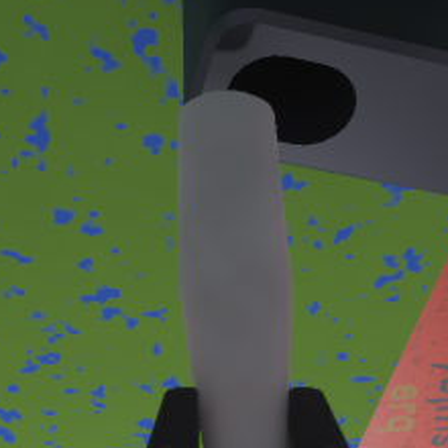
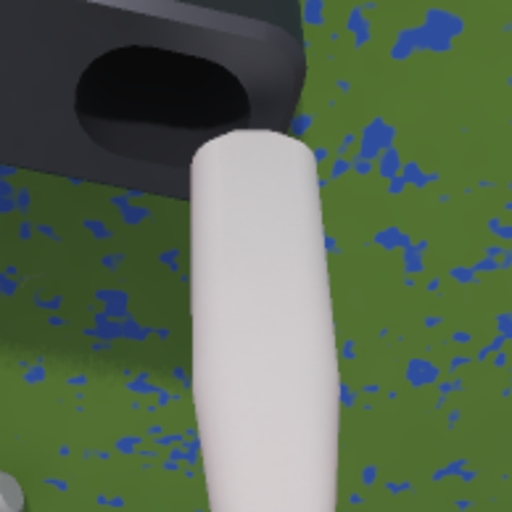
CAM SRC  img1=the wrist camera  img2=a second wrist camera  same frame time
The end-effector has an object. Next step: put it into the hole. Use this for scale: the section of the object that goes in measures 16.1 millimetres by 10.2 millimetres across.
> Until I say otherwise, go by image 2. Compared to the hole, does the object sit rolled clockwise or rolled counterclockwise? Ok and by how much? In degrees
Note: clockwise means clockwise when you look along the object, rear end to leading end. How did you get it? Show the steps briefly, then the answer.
Across its leading end, its midline runs from (215, 150) to (289, 151)
Matched to the hole, that would run from (216, 143) to (288, 158)
So it's rolled about 13° counterclockwise
Answer: Counterclockwise, 13°

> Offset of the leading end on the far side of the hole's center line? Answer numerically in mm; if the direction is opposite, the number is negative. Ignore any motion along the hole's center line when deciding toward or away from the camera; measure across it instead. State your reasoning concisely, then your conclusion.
Image 2: leading end at (252, 150), hole at (163, 109)
Image 1: leading end at (225, 106), hole at (290, 102)
Let g be the gap along the axis, d the offset away from image 2's camera, and s the offset to the right in image 2
s ≈ 11.6 mm
In image 2 it looks 4.8 mm out along the axis: 0.57 g + 0.82 d - 0.05 s = 4.8
In image 1 it looks -1.0 mm out along the axis: 0.59 g - 0.79 d - 0.13 s = -1.0
Solving: g = 5.0 mm, d = 3.1 mm
Answer: 3.1

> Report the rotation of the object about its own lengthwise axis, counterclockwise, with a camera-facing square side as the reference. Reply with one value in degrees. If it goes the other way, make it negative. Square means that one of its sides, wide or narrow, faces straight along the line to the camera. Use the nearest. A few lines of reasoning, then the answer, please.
Across its leading end, its midline runs from (215, 150) to (289, 151)
Square to the camera, that would run from (215, 153) to (289, 148)
So it's rolled about 5° clockwise
Answer: -5

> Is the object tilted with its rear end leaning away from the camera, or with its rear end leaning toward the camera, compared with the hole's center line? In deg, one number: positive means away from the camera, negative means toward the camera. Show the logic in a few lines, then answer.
Leading end at (252, 150)
50 mm back along its center line: (269, 441)
If it were straight, that would be at (269, 441)
The difference has a component of 0.0 px toward the camera
At about 6.27 px/mm, that's 0.0 / 6.27 = 0.0 mm
Its rear end leans asin(0.0 / 50) = 0° that way
Answer: 0
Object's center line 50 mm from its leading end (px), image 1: (238, 330)
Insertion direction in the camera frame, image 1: [-0.02, -0.78, 0.63]
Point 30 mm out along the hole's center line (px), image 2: (160, 262)
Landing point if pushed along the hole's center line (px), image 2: (251, 127)
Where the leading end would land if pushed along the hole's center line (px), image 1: (224, 88)
